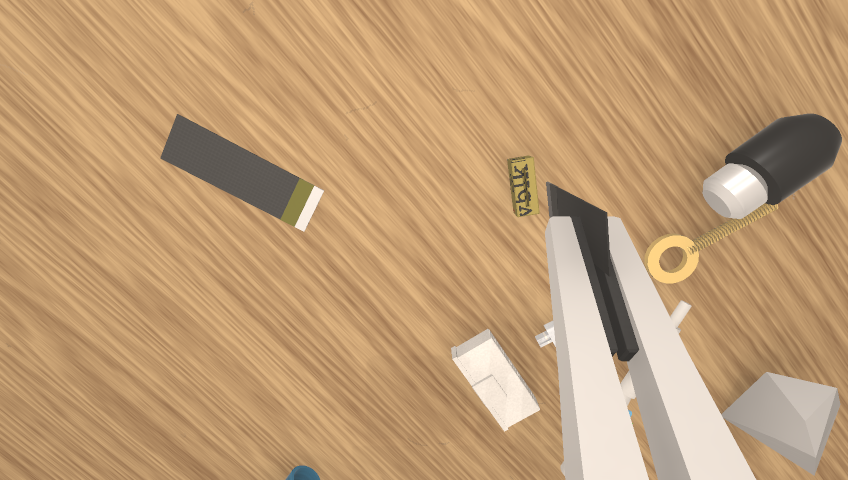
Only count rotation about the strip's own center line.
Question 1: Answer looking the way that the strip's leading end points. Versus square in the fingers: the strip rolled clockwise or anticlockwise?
Anticlockwise
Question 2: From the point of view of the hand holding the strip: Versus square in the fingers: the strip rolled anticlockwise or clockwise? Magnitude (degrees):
Anticlockwise, 9.4°
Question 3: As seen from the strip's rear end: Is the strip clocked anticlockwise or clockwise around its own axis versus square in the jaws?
Anticlockwise
